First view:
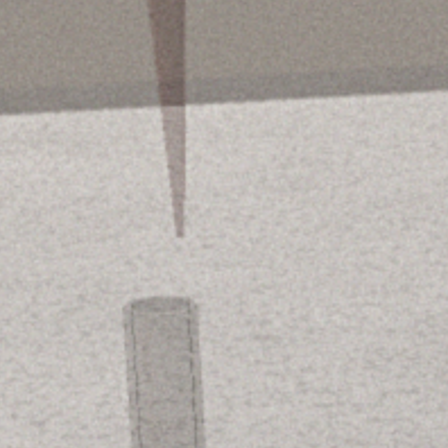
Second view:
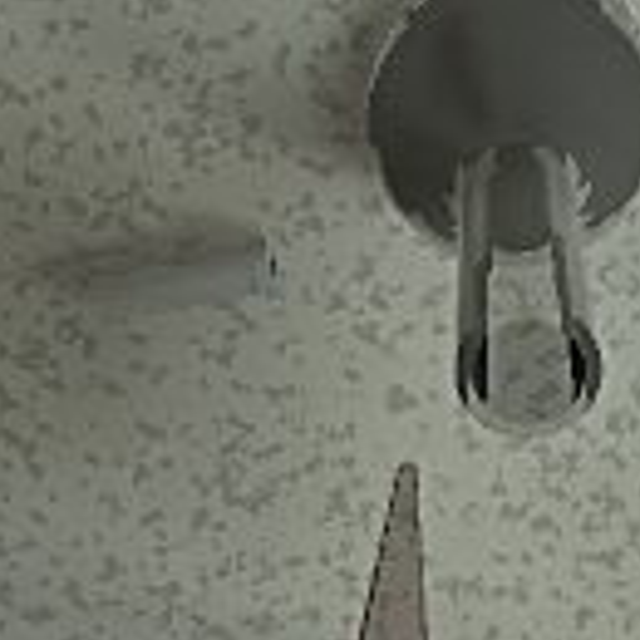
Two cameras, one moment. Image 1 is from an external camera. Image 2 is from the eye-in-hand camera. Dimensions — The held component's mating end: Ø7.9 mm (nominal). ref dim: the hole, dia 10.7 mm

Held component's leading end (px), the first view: (180, 236)
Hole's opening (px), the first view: (159, 305)
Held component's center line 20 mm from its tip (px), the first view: (174, 128)
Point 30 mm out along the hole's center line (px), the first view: (150, 147)
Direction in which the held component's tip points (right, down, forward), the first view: [0.07, 0.98, 0.20]
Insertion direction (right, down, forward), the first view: [0.07, 0.98, 0.20]
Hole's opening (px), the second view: (528, 373)
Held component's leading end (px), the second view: (407, 469)
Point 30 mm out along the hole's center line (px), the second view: (537, 515)
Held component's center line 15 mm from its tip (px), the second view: (400, 548)
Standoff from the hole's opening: 15.6 mm
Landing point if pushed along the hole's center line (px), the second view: (413, 399)
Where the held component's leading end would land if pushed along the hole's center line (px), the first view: (185, 319)
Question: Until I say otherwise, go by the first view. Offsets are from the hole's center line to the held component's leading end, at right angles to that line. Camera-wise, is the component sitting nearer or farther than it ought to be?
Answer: nearer
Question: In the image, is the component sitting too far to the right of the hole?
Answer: Yes
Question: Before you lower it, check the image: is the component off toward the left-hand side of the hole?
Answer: No
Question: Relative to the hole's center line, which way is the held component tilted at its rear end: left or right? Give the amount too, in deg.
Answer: 0°
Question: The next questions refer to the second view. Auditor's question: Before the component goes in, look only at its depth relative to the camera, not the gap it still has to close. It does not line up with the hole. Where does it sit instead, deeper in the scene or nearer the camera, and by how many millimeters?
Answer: Deeper in the scene, 2.8 mm
